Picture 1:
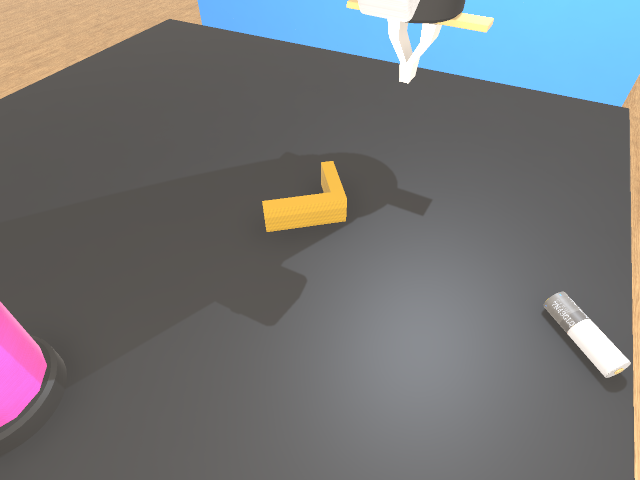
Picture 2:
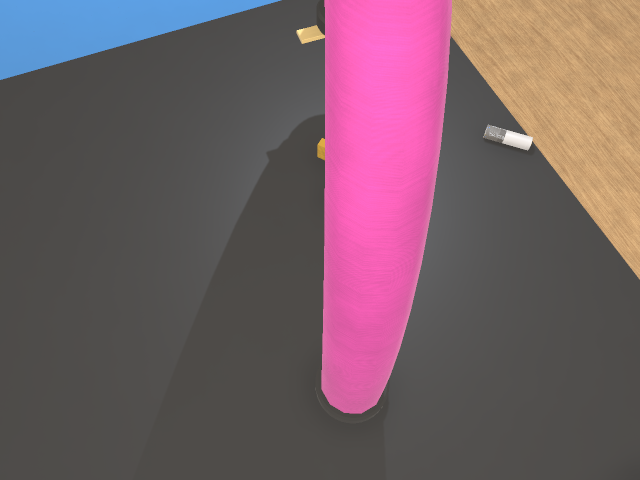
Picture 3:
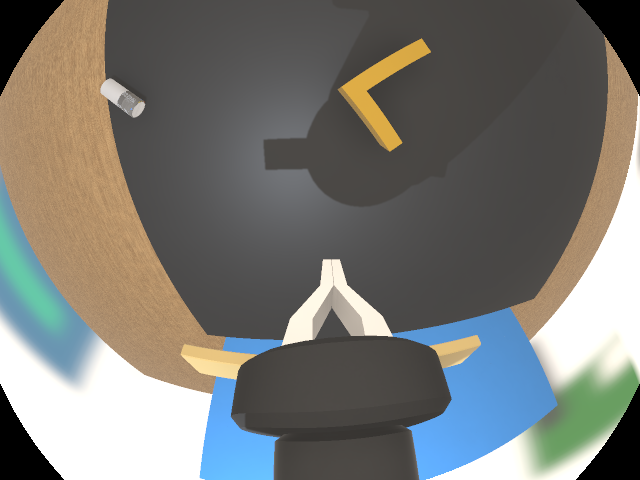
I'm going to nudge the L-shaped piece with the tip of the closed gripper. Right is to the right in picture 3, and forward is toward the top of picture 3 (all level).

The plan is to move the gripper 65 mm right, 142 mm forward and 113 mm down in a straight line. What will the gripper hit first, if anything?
The L-shaped piece
